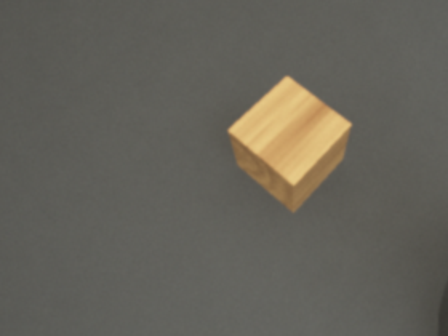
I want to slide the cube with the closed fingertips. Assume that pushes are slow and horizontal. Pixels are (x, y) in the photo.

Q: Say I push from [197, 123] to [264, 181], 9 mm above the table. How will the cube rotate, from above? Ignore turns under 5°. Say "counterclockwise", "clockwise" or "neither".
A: counterclockwise
